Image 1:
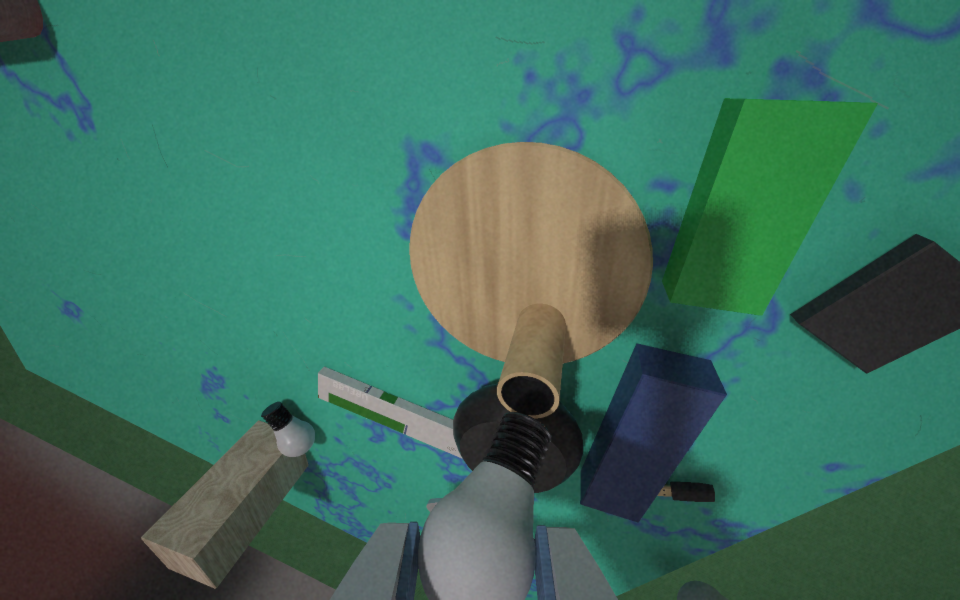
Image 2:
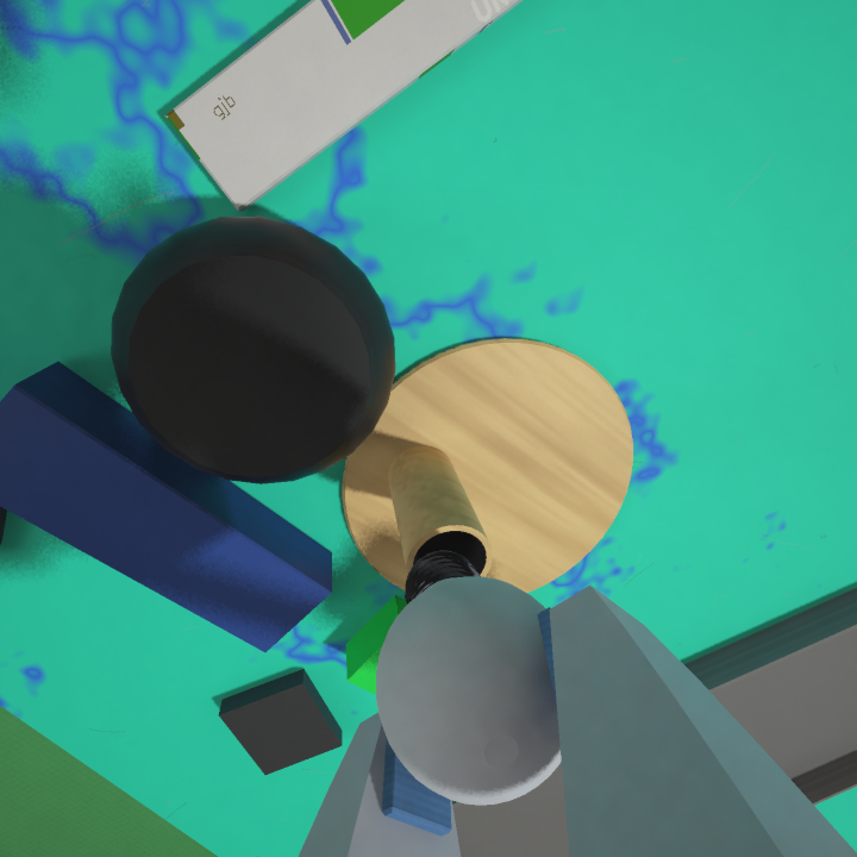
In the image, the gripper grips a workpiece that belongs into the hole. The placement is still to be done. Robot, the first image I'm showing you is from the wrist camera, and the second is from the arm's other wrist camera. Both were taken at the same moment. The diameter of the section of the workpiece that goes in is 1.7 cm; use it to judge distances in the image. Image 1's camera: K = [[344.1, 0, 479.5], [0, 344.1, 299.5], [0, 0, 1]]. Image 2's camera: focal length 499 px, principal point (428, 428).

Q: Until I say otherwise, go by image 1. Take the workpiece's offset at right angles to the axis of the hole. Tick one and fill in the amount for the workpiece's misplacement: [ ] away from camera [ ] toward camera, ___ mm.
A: Away from camera, 4 mm
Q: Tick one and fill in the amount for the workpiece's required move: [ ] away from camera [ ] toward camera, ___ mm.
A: Toward camera, 4 mm
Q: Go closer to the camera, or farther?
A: Closer.
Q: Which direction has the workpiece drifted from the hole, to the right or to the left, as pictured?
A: It has drifted to the right.
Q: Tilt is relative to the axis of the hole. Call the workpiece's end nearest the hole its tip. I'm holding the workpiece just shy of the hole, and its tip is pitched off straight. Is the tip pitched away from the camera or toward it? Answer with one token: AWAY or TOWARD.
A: TOWARD
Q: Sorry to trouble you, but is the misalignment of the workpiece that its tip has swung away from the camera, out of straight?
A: No
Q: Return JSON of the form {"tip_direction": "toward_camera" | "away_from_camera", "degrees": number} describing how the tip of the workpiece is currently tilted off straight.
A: {"tip_direction": "toward_camera", "degrees": 15}
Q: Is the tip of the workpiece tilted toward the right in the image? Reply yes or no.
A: yes
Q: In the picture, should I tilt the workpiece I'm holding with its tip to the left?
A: Yes
